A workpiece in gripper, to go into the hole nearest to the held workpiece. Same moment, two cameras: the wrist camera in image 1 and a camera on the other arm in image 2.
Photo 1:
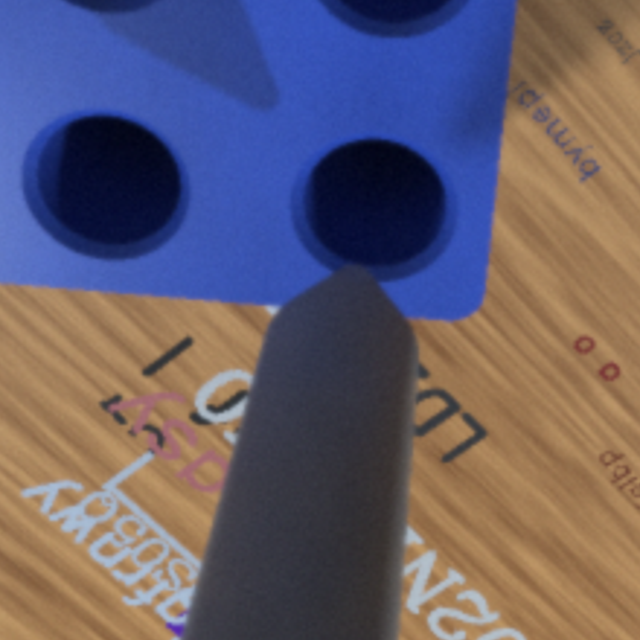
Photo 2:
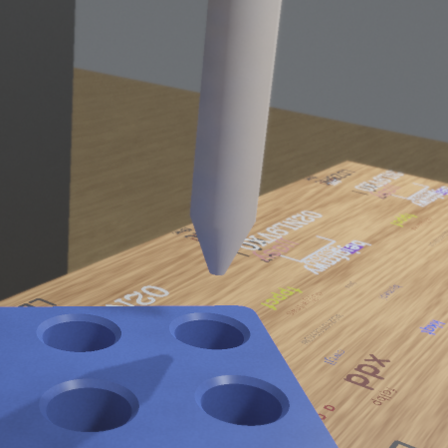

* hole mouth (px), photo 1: [374, 209]
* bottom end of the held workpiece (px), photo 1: [353, 279]
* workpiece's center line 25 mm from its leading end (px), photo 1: [334, 390]
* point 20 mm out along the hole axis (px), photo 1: [362, 278]
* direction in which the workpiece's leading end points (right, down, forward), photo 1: [0.01, -0.34, 0.94]
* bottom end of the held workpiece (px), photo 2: [217, 272]
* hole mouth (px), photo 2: [209, 330]
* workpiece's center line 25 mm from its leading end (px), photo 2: [225, 193]
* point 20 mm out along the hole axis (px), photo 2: [215, 271]
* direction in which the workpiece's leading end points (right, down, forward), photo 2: [-0.08, 0.93, 0.37]
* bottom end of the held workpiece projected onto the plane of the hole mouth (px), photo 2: [210, 331]
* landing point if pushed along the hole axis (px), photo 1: [366, 209]
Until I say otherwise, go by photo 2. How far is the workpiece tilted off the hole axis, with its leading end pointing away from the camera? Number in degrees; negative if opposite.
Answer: 0
